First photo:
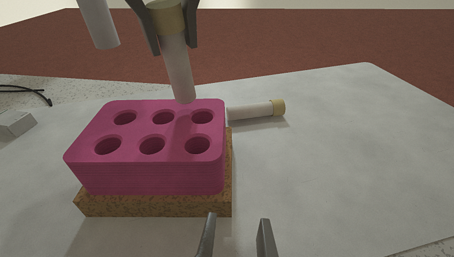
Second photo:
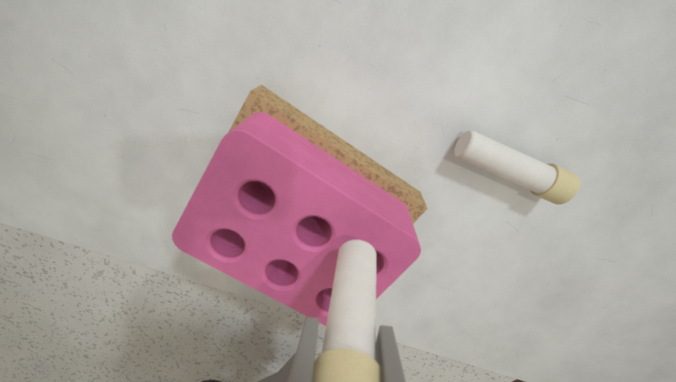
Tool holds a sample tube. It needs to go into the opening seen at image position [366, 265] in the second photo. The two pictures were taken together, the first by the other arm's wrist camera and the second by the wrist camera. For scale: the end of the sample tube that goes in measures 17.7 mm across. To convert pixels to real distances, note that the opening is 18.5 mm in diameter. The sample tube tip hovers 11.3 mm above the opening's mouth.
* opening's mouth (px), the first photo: (202, 115)
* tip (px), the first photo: (186, 98)
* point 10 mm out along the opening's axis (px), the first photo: (200, 105)
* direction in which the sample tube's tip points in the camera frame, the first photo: [0.06, 0.71, 0.71]
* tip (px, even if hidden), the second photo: (357, 253)
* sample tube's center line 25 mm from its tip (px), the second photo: (353, 293)
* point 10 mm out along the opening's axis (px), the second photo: (367, 278)
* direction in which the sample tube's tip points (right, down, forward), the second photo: [0.13, -0.49, 0.86]
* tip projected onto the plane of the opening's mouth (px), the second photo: (357, 239)
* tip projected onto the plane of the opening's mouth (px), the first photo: (188, 109)
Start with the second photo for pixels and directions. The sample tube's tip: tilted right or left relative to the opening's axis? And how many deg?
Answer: 4 deg right
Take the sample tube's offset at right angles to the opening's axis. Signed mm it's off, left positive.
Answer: 4 mm
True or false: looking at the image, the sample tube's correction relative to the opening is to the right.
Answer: True
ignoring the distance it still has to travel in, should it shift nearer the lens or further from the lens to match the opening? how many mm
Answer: further from the lens, 16 mm
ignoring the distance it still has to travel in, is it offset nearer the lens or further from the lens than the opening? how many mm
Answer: nearer the lens, 16 mm
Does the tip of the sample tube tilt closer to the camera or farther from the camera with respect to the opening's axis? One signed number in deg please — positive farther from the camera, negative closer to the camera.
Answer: -3
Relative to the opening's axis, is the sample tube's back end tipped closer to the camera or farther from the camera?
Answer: farther
